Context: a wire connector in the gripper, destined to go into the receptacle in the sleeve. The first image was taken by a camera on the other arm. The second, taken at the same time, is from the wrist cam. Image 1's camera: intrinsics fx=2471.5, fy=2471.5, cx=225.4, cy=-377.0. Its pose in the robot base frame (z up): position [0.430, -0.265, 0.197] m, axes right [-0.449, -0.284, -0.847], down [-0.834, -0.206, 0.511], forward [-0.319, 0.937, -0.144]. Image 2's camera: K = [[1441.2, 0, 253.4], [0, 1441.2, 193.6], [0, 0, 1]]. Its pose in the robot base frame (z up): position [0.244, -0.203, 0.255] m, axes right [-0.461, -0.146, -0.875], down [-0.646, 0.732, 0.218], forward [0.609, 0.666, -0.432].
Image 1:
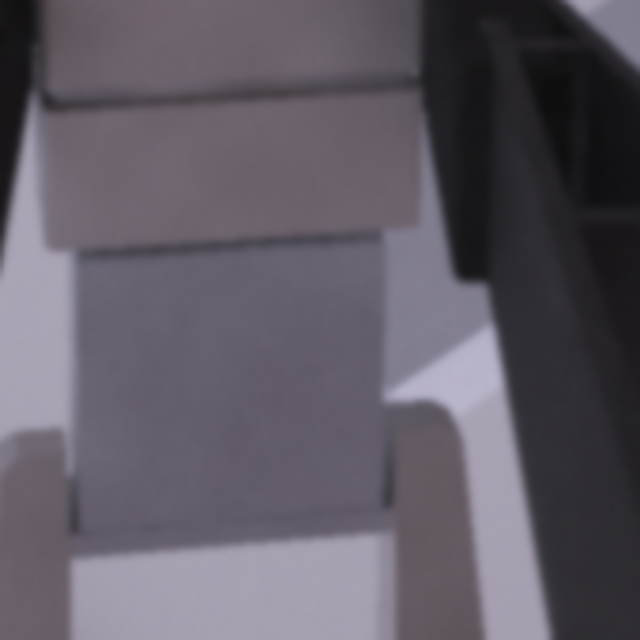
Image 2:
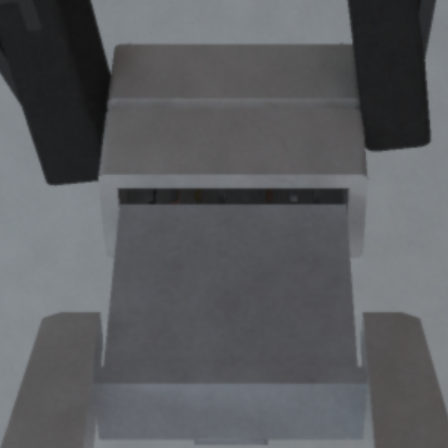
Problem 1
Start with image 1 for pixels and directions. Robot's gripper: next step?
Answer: It's lined up and straight, so slide it straight in.
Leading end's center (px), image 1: (224, 225)
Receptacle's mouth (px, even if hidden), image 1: (224, 203)
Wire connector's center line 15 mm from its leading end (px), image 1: (225, 408)
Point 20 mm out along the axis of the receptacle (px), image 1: (225, 446)
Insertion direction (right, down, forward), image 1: [0.00, -0.98, -0.22]
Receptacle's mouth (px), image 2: (233, 217)
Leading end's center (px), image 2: (233, 229)
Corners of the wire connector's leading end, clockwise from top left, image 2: (119, 202), (346, 202), (343, 255), (124, 255)
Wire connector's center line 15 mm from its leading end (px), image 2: (231, 337)
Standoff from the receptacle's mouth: 1.8 mm
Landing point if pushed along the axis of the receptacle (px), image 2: (233, 217)
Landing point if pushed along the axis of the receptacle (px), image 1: (224, 203)

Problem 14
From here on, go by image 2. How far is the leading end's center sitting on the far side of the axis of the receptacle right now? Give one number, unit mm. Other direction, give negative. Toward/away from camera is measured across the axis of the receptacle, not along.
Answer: 0.0
